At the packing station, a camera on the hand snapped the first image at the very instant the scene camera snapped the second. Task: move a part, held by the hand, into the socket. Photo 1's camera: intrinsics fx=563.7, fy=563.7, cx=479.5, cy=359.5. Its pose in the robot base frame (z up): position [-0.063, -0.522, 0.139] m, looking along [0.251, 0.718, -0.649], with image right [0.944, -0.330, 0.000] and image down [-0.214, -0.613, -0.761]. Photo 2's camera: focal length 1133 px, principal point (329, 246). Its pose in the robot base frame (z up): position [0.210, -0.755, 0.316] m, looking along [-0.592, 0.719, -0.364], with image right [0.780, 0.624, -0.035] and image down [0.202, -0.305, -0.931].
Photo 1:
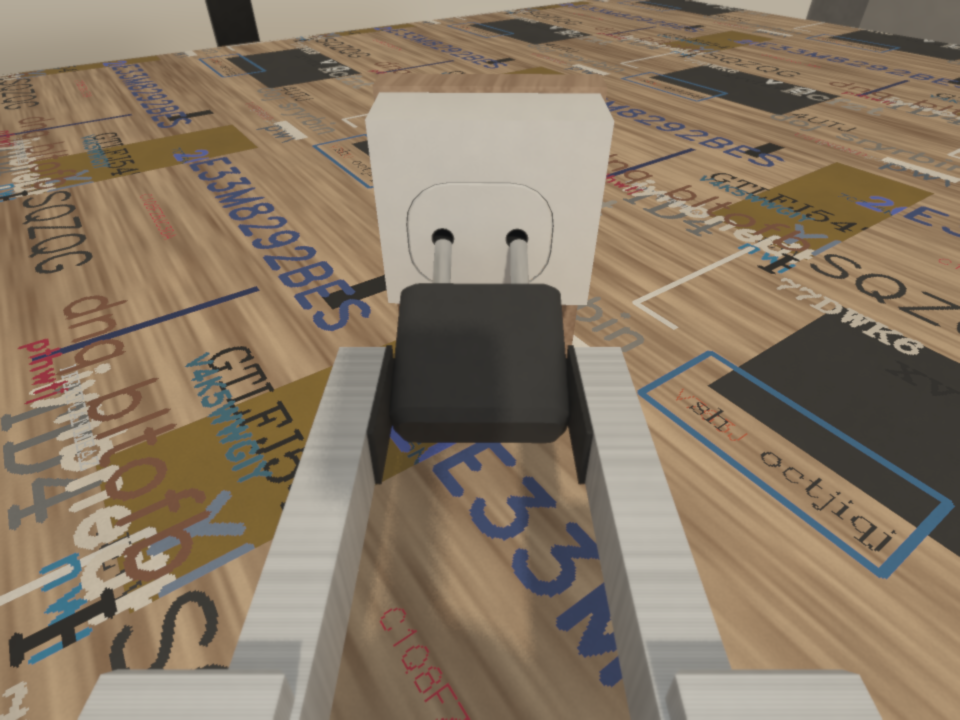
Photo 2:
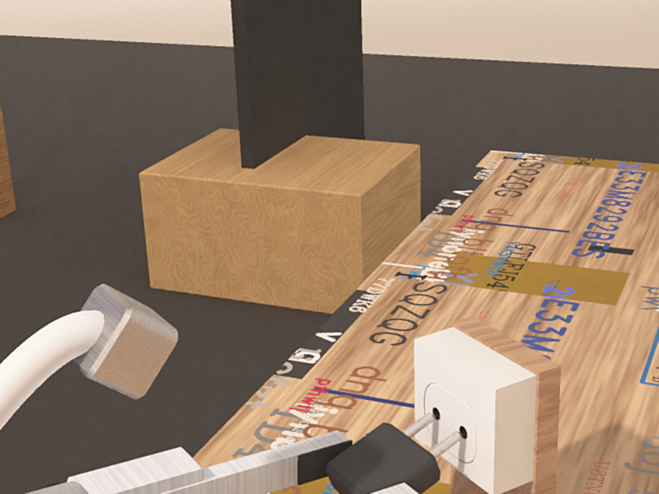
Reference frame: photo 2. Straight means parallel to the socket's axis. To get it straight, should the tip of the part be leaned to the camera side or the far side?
Lean it 11.2° to the far side.
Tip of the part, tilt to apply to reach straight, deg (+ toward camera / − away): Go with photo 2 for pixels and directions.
-11.2°
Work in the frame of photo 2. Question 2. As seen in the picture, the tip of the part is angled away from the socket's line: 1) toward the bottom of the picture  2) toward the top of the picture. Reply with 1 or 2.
2
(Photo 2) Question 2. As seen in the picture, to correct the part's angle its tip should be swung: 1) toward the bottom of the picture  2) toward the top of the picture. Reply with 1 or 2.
1
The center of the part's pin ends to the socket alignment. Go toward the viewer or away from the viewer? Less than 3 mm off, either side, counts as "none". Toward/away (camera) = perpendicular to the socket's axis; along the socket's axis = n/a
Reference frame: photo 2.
none
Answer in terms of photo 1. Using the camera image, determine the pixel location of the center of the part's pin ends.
(481, 243)
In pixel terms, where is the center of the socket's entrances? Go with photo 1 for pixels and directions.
(479, 238)
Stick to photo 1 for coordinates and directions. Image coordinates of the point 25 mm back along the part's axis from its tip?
(480, 326)
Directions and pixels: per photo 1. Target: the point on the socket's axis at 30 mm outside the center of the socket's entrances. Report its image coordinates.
(477, 306)
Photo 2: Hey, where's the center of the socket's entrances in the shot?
(449, 422)
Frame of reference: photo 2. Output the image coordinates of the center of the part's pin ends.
(445, 425)
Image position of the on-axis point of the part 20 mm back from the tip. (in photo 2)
(408, 452)
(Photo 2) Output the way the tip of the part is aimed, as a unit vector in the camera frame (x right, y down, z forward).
[0.79, -0.51, 0.33]
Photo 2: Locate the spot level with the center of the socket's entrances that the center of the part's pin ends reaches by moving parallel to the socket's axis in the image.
(450, 423)
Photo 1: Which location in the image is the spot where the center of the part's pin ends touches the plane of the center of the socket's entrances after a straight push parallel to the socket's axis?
(481, 238)
